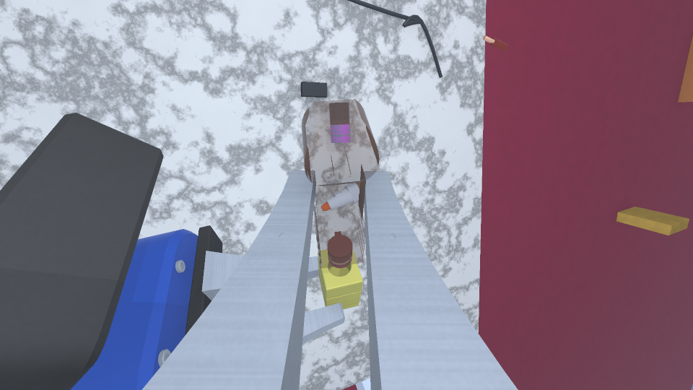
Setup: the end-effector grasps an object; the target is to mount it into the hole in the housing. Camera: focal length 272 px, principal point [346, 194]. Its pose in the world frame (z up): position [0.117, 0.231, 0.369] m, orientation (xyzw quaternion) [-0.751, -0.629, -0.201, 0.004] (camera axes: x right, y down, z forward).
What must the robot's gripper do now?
Swing the object's rear end 3° away from the viewer, pivoting on its tip. Turn it 6° anticlockwise, as seen from its rear end. Move the object 2.4 mm away from the viewer. Then push it straight in.
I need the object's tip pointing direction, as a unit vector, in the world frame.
[0.85, 0.05, -0.53]
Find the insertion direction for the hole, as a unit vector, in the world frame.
[0.87, 0.00, -0.50]
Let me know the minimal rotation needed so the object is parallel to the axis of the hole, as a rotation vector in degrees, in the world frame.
[-1, -2, -2]
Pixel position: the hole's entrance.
[339, 265]
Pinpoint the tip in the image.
[340, 260]
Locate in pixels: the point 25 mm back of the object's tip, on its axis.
[339, 221]
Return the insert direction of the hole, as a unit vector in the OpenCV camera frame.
[-0.04, 0.70, 0.72]
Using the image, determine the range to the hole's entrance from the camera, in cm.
11.3 cm
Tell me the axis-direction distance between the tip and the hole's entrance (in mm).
7.8
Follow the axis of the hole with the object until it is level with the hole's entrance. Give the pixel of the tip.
[339, 270]
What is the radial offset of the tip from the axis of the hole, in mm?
2.4
